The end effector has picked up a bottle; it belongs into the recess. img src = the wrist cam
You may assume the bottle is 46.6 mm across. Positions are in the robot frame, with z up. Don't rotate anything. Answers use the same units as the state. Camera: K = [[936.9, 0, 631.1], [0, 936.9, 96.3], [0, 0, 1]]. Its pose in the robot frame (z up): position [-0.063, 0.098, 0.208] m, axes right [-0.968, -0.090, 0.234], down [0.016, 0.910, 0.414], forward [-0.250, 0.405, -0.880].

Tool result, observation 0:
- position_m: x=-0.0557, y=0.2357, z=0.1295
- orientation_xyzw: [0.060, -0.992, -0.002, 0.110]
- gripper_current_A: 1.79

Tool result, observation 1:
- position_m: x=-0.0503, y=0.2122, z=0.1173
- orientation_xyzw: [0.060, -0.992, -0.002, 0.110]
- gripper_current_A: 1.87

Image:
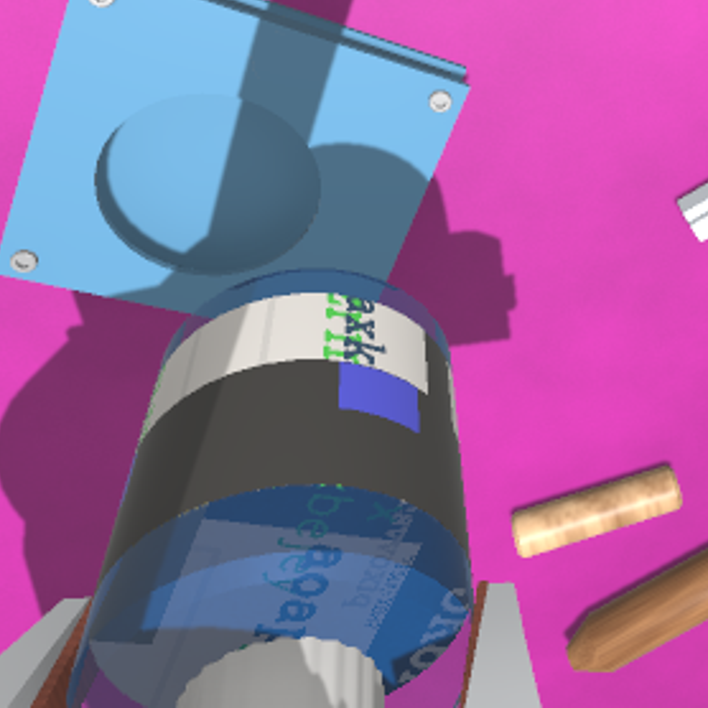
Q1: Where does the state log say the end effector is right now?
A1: x=-0.0503, y=0.2122, z=0.1173
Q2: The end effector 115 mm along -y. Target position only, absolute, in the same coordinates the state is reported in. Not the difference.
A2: x=-0.0503, y=0.0972, z=0.1173
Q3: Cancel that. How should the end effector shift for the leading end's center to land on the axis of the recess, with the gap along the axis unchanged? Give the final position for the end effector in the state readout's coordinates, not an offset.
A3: x=-0.0232, y=0.2169, z=0.1173
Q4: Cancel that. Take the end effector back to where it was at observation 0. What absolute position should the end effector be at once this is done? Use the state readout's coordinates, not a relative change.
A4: x=-0.0557, y=0.2357, z=0.1295
